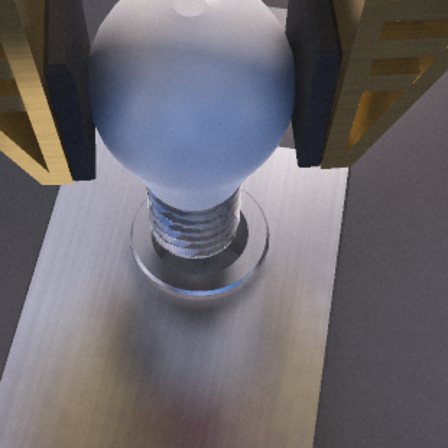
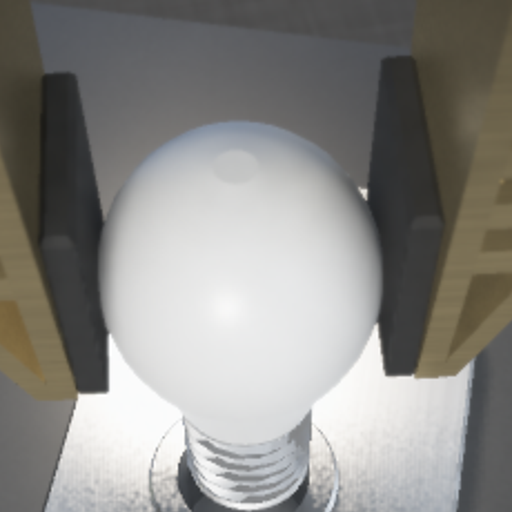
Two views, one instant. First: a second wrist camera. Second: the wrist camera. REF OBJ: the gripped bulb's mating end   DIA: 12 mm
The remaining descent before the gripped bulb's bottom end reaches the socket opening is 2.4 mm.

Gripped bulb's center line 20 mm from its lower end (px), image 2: [243, 326]
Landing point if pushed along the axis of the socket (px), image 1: [195, 232]
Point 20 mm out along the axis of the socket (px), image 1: [197, 136]
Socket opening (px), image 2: [243, 473]
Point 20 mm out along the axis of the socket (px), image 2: [237, 345]
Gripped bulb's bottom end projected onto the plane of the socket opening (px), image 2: [249, 473]

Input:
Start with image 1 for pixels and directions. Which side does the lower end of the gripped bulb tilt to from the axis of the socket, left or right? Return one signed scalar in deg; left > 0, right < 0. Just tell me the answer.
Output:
0.2
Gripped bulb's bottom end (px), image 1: [194, 222]
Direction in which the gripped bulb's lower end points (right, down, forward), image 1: [-0.01, 0.40, 0.92]
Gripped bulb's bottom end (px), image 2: [249, 460]

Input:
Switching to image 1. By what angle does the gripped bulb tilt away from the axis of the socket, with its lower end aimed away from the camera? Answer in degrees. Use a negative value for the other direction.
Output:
0.0
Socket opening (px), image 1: [199, 232]

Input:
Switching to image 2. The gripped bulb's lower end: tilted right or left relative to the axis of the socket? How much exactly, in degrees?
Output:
0.2 degrees right

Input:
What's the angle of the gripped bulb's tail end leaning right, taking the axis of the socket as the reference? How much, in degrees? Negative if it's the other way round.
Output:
-0.2
